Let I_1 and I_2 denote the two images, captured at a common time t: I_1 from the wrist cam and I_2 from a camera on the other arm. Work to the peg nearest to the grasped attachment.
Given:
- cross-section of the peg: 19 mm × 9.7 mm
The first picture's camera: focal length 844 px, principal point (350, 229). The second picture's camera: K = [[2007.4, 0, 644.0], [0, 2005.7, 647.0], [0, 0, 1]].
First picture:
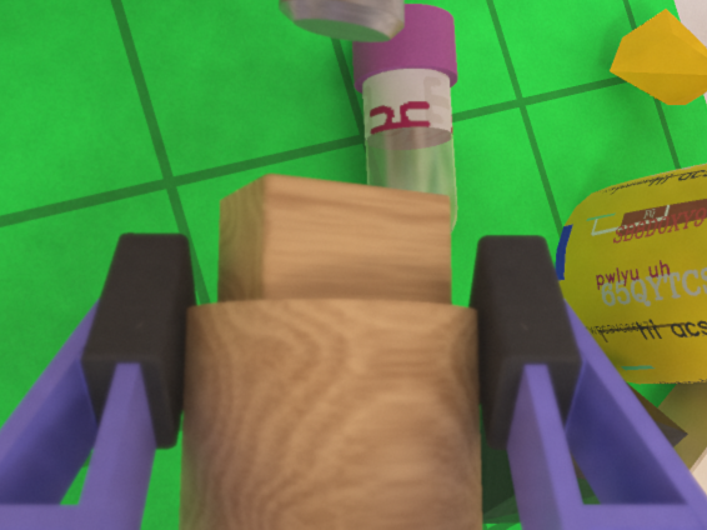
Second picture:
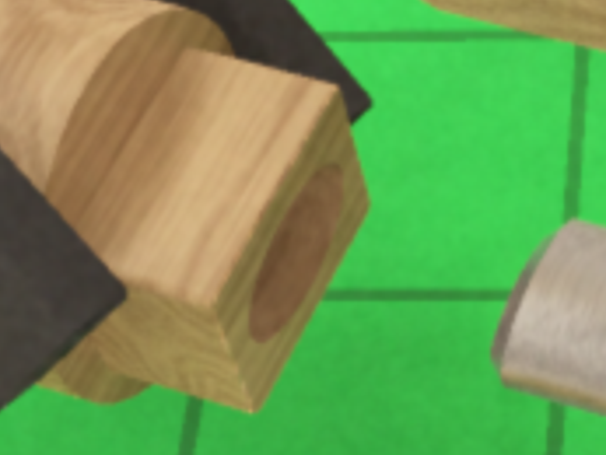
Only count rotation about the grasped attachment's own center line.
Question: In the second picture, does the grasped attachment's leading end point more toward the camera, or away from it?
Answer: Toward
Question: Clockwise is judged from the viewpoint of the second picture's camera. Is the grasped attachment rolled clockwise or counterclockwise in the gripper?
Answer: Counterclockwise
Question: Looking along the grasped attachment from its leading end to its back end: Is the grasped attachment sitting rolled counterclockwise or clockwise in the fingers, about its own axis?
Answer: Counterclockwise
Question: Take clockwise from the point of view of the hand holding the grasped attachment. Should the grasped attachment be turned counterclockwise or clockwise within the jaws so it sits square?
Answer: Counterclockwise
